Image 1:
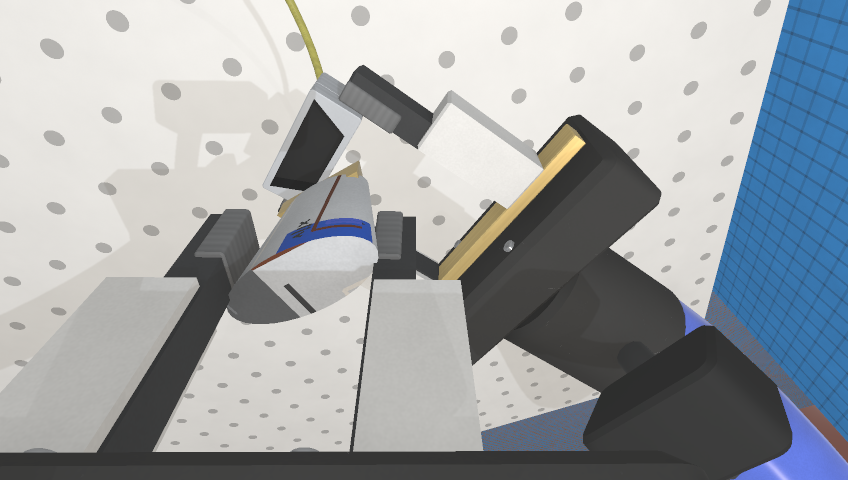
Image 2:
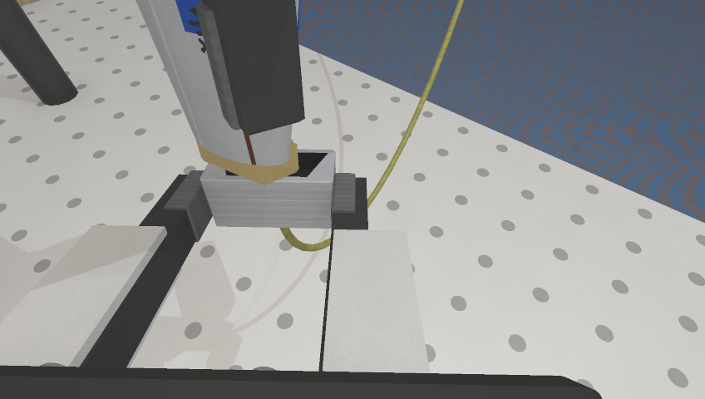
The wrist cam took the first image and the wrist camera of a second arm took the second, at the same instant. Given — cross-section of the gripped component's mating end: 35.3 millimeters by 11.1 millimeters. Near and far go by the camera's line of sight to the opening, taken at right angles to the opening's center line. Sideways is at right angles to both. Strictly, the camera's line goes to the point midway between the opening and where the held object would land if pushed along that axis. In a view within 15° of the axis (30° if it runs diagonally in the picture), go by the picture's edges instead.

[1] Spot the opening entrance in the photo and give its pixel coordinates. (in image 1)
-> (309, 155)

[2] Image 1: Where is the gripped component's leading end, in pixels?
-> (329, 192)

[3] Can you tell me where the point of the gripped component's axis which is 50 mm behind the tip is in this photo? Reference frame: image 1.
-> (302, 274)

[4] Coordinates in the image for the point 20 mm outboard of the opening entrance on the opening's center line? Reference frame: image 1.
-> (297, 179)

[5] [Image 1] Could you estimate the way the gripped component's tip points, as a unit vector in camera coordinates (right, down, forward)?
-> [-0.03, -0.56, 0.82]

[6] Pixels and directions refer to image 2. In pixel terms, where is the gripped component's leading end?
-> (244, 164)

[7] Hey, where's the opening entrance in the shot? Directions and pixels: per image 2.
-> (270, 163)

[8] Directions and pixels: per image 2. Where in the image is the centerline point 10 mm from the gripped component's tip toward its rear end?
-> (239, 138)

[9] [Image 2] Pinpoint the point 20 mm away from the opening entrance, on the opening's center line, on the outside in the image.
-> (262, 114)

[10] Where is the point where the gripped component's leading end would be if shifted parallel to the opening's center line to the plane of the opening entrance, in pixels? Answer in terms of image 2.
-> (249, 185)

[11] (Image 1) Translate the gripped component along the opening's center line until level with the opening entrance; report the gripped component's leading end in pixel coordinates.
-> (333, 181)

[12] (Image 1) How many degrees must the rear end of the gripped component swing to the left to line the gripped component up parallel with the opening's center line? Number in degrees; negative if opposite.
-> 0.2

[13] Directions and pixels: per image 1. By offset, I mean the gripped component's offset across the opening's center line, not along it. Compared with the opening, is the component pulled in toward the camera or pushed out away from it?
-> Pushed out

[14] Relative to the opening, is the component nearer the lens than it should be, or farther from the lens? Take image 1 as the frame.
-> Farther

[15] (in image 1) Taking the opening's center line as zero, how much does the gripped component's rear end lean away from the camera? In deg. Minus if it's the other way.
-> -1.8

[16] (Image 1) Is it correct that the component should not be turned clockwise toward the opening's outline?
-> Yes
